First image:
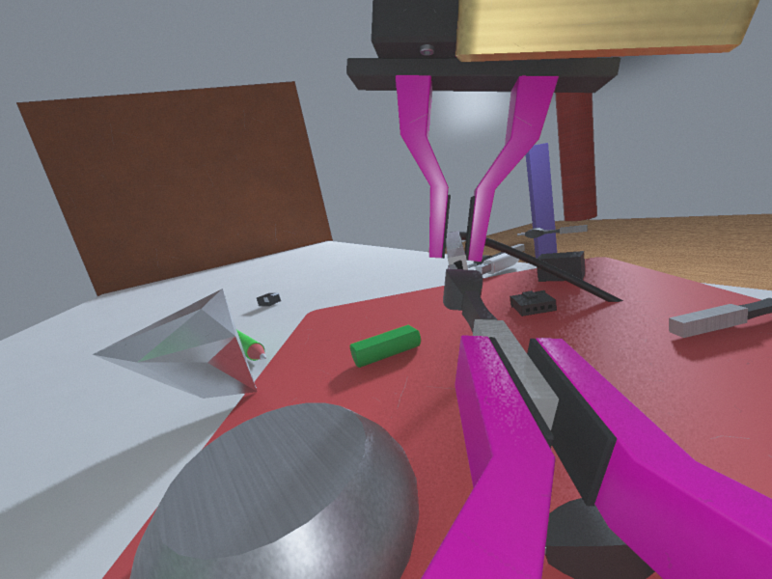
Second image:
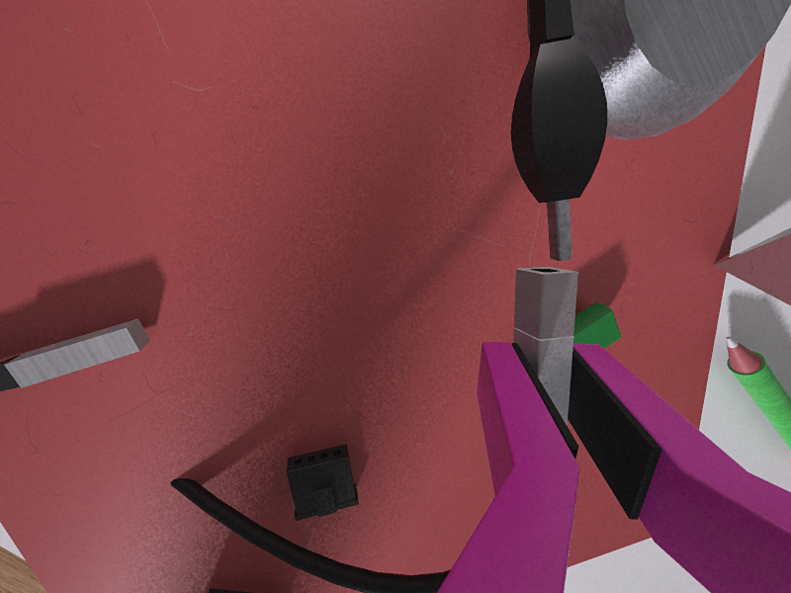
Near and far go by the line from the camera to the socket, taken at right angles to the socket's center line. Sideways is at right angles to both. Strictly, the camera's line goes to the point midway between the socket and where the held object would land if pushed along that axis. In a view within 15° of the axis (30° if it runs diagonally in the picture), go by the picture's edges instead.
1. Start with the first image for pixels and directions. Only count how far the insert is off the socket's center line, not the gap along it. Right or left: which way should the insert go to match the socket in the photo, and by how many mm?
Right, 2.8 mm
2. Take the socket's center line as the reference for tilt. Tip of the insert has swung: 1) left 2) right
1
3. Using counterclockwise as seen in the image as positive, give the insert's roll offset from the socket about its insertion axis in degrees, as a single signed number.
-15.3
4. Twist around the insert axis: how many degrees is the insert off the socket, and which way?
15.3°, clockwise
